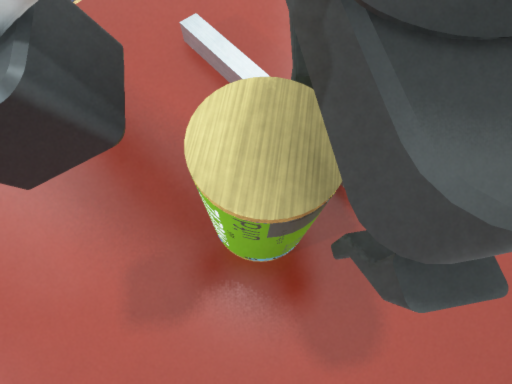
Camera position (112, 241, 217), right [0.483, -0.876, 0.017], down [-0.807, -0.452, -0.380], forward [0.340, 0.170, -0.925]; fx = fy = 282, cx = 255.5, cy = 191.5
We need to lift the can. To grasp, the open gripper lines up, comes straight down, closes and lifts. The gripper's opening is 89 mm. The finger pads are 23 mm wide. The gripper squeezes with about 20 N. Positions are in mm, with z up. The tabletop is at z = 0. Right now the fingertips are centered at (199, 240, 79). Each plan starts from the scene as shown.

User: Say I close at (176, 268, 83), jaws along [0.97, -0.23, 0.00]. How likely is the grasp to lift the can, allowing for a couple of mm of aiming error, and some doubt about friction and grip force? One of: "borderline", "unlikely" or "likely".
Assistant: likely

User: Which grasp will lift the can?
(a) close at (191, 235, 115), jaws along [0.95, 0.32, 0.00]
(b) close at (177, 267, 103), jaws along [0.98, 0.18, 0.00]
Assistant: (b)

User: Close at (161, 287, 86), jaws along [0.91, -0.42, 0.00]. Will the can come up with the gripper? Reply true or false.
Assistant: false

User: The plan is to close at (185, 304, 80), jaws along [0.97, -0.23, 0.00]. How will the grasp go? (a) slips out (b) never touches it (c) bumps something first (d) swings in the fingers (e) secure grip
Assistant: a

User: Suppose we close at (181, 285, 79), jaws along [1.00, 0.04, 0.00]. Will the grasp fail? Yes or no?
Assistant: No

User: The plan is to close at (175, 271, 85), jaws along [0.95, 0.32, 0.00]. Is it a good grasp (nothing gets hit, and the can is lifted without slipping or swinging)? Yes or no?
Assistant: Yes

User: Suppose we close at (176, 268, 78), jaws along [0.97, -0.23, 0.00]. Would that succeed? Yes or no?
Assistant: Yes
